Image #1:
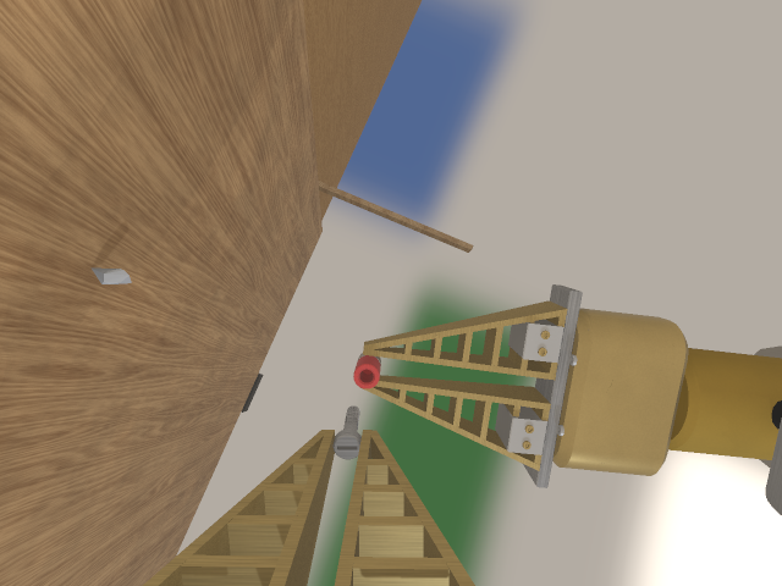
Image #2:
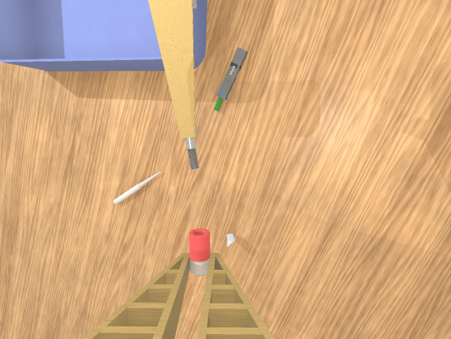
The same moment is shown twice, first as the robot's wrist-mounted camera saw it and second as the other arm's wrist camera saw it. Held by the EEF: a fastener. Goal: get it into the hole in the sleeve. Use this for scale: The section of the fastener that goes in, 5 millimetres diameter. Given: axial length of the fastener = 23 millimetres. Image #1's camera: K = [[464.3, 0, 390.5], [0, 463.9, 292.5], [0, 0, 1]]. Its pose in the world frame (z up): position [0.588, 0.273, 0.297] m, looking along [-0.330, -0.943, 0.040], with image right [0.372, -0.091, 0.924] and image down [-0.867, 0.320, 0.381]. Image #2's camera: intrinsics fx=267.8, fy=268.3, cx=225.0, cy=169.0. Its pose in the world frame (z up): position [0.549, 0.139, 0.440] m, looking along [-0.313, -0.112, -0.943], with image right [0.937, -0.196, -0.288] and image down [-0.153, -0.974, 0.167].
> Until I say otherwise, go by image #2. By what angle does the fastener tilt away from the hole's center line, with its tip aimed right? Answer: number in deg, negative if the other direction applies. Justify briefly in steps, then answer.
Tip at [194, 168]
10 mm back along its center line: [191, 150]
If it were straight, that would be at [194, 150]
The difference has a component of 2.6 px left
At about 1.89 px/mm, that's 2.6 / 1.89 = 1.4 mm
Its back end leans asin(1.4 / 10) = 8° that way, so its tip points right
Answer: +8
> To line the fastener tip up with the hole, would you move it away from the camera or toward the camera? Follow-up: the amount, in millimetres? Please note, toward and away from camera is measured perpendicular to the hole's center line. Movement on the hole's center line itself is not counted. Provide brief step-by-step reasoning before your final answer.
Image #2: tip at [194, 168], hole at [199, 232]
Image #1: tip at [353, 411], hole at [366, 376]
Let g be the gap along the axis, d the offset away from image #2's camera, and s the offset to the right in image #2
s ≈ -1.5 mm
In image #2 it looks 33.5 mm out along the axis: 0.92 g + 0.39 d = 33.5
In image #1 it looks -2.1 mm across the axis (right is positive): -0.98 d - 0.21 s = -2.1
Solving: g = 35.4 mm, d = 2.5 mm
Answer: Toward, 2.5 mm
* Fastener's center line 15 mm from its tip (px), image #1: [349, 434]
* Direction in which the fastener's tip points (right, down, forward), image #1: [0.01, -0.28, 0.96]
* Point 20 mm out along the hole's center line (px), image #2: [198, 197]
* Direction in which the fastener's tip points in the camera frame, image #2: [0.15, 0.97, 0.19]
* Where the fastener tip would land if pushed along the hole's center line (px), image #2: [196, 230]
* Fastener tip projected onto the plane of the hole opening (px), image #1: [360, 380]
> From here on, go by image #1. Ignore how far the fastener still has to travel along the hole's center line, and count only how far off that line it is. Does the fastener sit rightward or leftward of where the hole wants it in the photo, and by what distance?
Leftward, 2.1 mm
